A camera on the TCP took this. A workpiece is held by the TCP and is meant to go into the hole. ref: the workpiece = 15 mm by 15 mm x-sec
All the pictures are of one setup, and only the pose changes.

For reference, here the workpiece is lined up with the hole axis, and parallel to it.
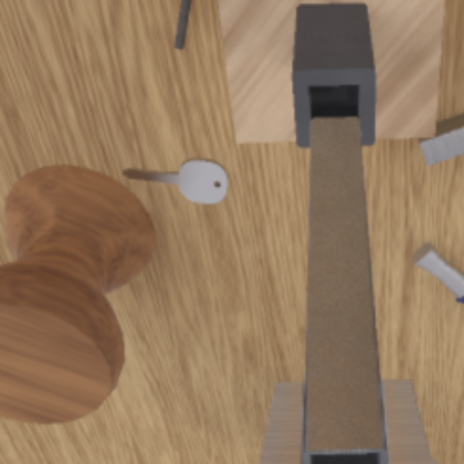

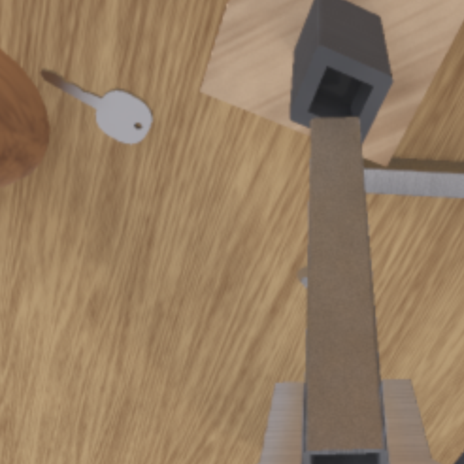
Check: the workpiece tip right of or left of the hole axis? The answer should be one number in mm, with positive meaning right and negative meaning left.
-2.0
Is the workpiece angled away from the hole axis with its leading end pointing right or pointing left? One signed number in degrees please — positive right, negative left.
0
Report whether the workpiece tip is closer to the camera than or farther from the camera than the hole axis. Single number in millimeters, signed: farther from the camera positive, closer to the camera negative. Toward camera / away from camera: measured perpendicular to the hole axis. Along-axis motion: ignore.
+3.4
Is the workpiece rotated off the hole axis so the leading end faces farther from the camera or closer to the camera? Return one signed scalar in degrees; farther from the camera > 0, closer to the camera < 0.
-2
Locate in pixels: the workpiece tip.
(335, 140)
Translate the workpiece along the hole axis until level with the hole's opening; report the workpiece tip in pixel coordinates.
(334, 109)
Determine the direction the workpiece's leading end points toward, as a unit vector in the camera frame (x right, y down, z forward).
[-0.02, -0.69, 0.72]

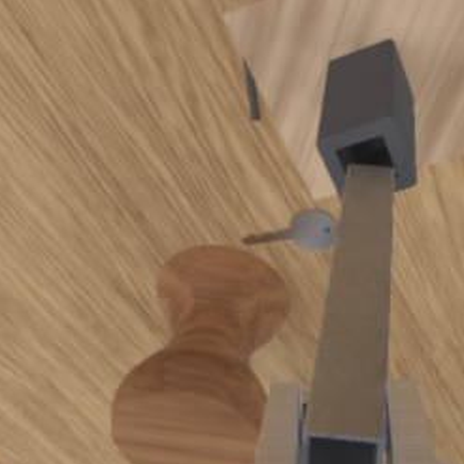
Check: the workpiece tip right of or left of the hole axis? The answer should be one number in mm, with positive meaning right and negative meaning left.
+1.1
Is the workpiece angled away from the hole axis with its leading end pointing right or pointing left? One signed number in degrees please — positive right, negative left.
+1
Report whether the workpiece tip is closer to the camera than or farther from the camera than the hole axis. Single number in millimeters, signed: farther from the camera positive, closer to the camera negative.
+2.4
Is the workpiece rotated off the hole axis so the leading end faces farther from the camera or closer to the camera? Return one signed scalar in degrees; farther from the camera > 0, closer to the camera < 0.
+10
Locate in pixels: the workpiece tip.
(369, 187)
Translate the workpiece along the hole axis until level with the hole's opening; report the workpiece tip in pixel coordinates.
(370, 170)
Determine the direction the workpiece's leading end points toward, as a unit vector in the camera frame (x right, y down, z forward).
[0.07, -0.58, 0.81]

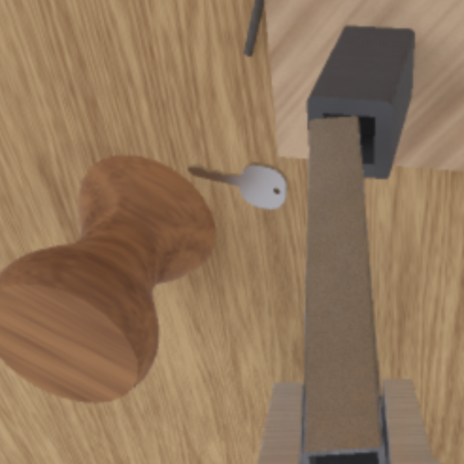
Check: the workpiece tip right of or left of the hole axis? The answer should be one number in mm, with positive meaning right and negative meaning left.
-3.8
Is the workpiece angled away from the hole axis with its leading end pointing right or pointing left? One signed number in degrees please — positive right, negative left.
-11
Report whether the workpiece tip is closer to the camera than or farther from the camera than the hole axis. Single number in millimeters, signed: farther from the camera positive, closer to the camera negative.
-2.8
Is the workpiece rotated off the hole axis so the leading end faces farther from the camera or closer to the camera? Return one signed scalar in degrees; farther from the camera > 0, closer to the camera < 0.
+4
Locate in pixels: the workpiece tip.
(335, 140)
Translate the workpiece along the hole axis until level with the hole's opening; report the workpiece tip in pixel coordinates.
(341, 127)
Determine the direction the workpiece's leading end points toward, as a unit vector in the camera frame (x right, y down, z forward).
[-0.02, -0.69, 0.72]

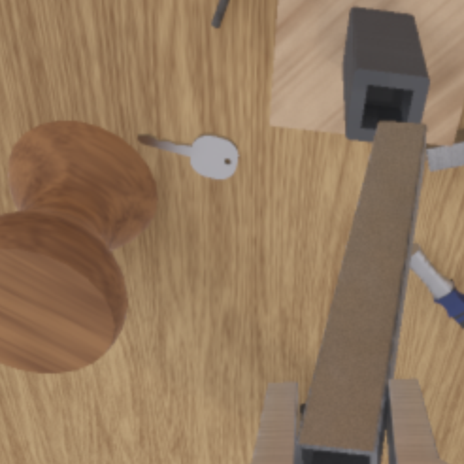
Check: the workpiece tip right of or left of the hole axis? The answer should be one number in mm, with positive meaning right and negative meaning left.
+3.2
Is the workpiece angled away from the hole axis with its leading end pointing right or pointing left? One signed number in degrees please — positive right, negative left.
+10
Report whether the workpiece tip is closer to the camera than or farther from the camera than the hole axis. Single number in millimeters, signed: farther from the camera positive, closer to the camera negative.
-9.1
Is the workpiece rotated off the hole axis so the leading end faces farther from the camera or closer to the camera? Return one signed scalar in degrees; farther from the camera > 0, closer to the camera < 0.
+3
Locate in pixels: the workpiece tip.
(401, 145)
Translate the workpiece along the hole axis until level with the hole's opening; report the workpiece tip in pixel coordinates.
(392, 83)
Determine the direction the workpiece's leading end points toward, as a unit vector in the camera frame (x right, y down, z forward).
[0.15, -0.68, 0.72]
